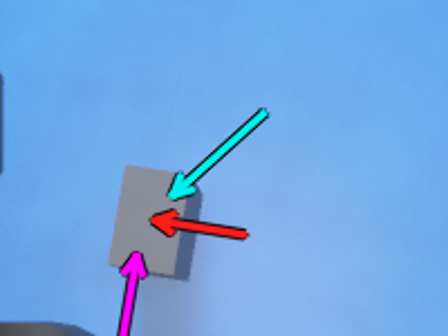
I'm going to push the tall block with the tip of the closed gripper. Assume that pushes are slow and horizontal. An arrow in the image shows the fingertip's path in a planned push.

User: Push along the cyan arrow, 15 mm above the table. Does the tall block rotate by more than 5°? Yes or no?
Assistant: Yes
